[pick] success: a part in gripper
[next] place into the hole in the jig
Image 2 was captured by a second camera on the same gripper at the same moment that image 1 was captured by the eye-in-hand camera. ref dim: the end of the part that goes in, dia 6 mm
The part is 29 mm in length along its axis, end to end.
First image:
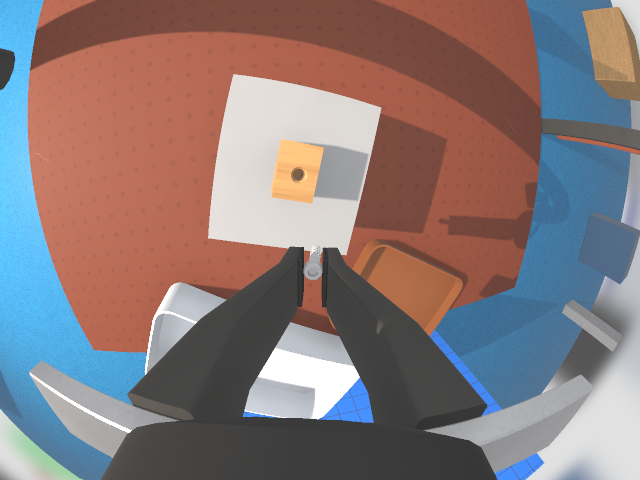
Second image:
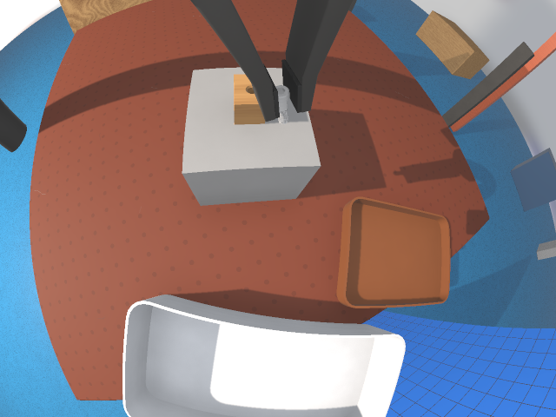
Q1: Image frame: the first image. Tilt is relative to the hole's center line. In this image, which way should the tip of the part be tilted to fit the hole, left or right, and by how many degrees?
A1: Left, 14 degrees
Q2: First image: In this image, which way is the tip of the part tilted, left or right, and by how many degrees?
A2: Right, 14 degrees
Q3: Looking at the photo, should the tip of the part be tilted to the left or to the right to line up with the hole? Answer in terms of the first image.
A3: To the left.
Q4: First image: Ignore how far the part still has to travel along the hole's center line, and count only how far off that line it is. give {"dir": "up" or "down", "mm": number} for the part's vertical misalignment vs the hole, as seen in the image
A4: {"dir": "down", "mm": 42.1}
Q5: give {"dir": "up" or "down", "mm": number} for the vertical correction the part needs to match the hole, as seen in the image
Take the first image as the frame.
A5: {"dir": "up", "mm": 42.1}
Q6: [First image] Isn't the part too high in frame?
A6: No
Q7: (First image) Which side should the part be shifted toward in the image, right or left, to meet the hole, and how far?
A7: Left, 7.5 mm
